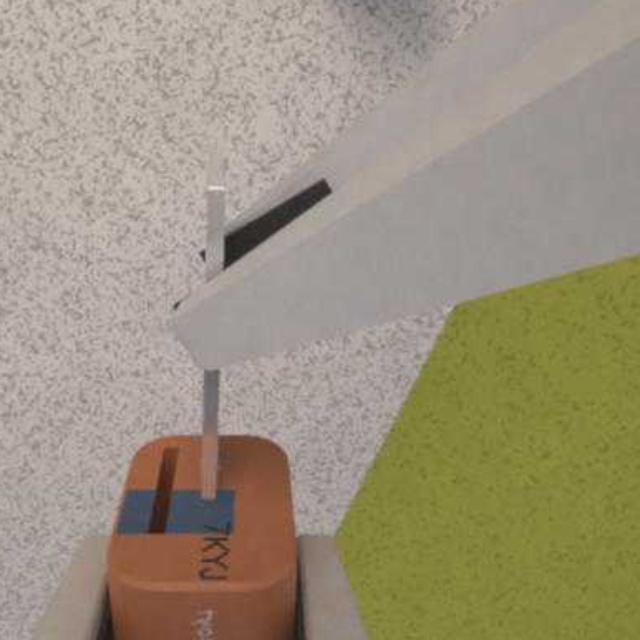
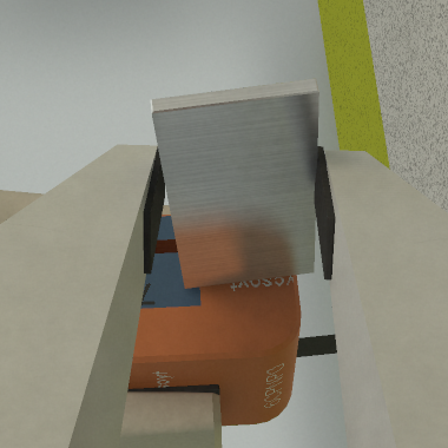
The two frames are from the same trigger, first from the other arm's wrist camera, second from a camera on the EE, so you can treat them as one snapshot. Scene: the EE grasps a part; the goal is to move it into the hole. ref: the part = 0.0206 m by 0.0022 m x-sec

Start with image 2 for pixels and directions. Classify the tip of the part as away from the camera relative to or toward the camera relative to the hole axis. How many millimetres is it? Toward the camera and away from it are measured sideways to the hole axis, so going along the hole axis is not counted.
Toward, 6.0 mm
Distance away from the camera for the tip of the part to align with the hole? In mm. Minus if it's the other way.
6.0
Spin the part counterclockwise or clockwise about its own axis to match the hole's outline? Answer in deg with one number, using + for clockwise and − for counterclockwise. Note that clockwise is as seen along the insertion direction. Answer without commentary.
3
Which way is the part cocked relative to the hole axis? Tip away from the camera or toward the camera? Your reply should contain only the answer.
Away
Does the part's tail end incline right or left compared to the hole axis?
Left
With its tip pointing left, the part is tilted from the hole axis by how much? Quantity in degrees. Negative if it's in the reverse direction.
-3
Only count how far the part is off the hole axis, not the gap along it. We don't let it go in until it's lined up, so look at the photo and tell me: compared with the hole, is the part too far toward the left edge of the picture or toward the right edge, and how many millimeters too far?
Toward the right edge, 7.5 mm
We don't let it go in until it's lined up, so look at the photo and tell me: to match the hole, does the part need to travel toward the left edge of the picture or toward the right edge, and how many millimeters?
Toward the left edge, 7.5 mm
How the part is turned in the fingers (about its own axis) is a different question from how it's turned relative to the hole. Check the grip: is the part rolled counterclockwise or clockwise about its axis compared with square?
Counterclockwise
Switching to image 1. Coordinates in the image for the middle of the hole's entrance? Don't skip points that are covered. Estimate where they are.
(164, 486)
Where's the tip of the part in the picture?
(208, 455)
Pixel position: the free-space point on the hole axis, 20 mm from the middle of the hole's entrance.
(158, 374)
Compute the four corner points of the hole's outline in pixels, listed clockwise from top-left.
(164, 447), (179, 447), (165, 534), (147, 534)
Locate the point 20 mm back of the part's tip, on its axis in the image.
(211, 351)
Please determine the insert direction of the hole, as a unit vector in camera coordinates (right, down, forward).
[0.00, 0.93, 0.38]
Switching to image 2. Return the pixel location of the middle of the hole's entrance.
(202, 244)
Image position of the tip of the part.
(248, 275)
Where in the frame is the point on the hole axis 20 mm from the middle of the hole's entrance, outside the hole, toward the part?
(200, 174)
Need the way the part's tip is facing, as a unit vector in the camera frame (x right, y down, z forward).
[0.08, 0.57, 0.82]
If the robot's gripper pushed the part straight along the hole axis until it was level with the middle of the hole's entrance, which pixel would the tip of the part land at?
(248, 277)
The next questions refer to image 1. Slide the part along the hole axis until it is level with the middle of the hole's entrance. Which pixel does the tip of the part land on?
(208, 459)
